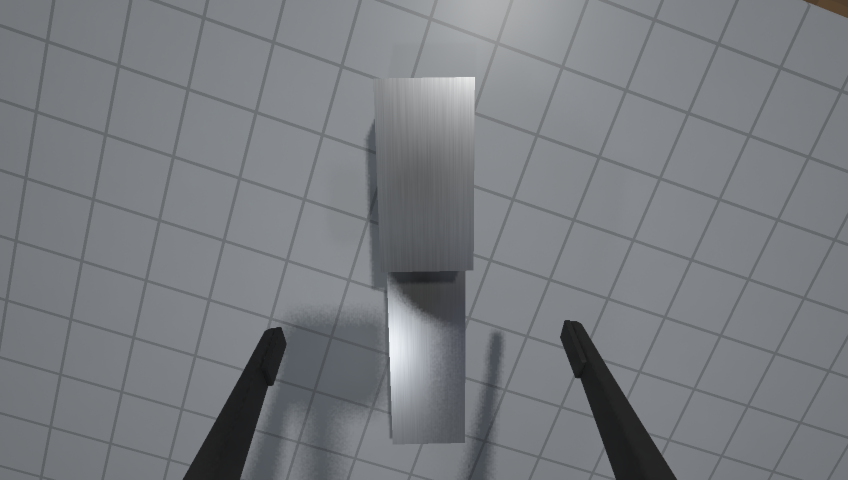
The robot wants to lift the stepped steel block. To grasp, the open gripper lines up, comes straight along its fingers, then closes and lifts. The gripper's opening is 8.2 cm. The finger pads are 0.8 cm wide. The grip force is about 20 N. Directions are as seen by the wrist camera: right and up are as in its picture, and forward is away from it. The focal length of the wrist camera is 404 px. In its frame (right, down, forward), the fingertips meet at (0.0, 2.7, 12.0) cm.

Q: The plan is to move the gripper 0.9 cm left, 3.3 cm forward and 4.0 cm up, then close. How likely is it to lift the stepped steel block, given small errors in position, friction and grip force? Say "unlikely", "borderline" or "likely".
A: likely

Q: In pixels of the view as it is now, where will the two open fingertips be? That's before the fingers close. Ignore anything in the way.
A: (291, 209) and (508, 204)

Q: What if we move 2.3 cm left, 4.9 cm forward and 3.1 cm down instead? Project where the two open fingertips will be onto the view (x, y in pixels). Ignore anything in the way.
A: (269, 381) and (465, 376)

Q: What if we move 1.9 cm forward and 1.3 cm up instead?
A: (303, 283) and (542, 277)

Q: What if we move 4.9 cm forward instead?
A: (325, 307) and (521, 302)

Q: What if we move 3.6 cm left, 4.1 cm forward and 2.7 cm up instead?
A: (230, 242) and (436, 237)
